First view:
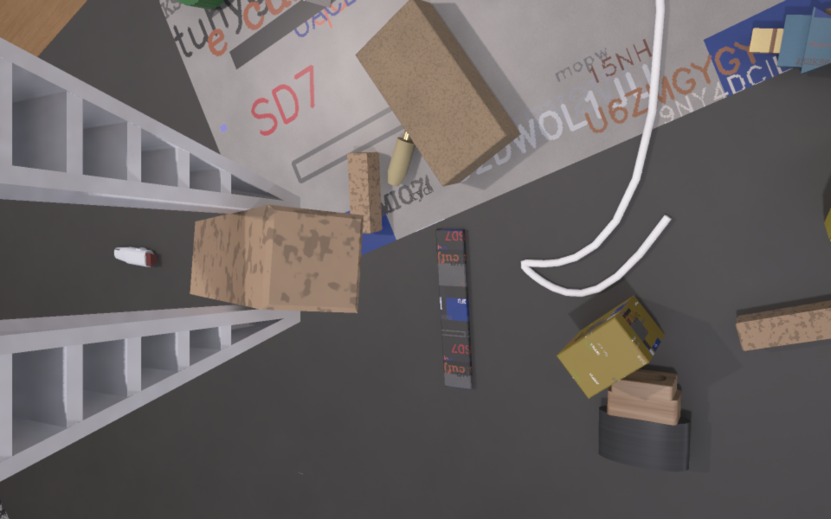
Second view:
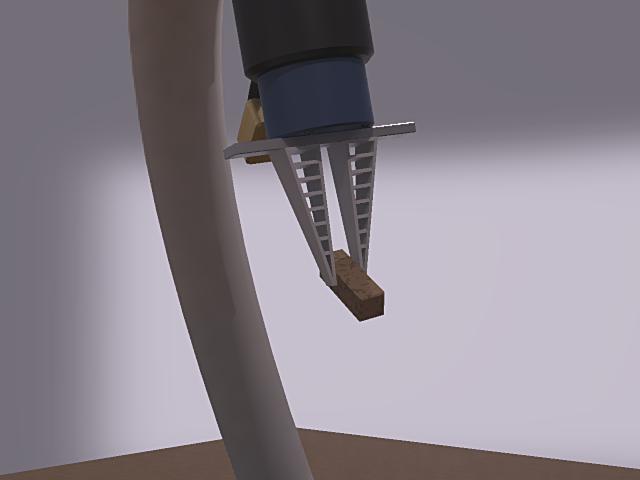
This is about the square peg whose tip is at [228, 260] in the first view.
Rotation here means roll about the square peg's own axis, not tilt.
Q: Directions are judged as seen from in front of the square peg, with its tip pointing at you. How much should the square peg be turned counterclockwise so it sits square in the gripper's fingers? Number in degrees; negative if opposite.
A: -4

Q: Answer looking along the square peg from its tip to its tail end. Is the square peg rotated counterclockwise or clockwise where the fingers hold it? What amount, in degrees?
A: Counterclockwise, 4°

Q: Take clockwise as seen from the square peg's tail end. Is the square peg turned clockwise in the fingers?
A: Yes

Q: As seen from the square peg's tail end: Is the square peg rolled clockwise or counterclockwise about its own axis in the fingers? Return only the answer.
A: Clockwise
